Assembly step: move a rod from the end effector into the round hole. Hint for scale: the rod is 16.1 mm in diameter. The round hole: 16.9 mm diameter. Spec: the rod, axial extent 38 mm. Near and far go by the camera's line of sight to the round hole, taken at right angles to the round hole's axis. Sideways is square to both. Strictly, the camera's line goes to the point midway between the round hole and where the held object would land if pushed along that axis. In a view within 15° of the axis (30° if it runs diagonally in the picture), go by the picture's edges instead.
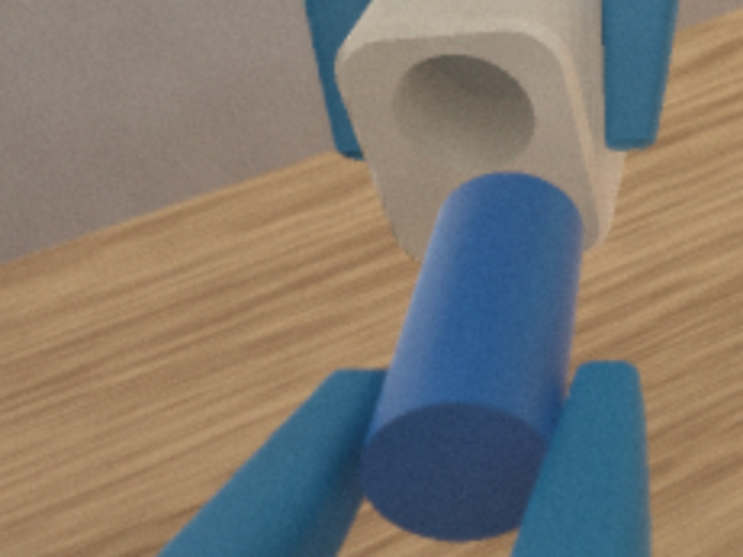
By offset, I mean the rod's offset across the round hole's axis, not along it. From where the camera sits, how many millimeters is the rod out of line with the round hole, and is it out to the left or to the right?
9.6 mm, to the right
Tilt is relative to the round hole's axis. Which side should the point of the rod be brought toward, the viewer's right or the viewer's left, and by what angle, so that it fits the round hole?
The viewer's right, 3°
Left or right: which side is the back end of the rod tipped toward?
Right
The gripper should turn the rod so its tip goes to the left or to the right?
So the tip goes to the right.
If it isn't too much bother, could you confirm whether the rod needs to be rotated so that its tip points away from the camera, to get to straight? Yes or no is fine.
No
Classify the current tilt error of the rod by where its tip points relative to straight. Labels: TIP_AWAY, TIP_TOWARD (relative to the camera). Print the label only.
TIP_AWAY
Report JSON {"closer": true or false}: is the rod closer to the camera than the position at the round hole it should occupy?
{"closer": false}
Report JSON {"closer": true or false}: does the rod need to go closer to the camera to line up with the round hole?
{"closer": true}
